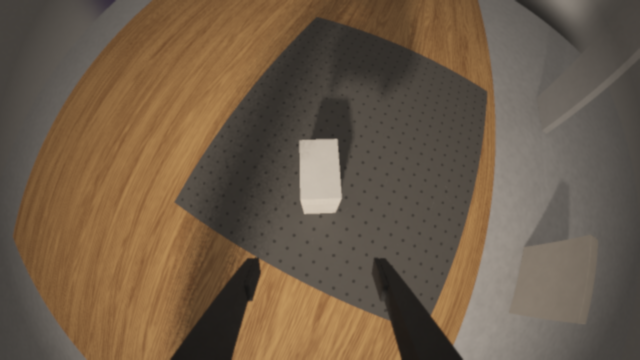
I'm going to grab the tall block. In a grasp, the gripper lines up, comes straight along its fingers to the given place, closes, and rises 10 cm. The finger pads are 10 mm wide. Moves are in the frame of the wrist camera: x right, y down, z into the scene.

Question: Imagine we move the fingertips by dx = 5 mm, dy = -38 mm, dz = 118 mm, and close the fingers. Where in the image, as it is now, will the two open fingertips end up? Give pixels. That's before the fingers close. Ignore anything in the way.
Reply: (294, 182) and (351, 182)

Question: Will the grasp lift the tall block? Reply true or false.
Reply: true

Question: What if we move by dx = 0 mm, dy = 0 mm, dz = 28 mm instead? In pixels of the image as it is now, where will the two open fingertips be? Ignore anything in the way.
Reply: (271, 248) and (362, 249)

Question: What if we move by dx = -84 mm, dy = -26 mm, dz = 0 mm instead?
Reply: (127, 205) and (201, 210)

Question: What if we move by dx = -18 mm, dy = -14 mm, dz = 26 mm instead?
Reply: (241, 225) and (333, 227)

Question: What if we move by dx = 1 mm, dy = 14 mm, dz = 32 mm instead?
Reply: (274, 267) and (361, 267)
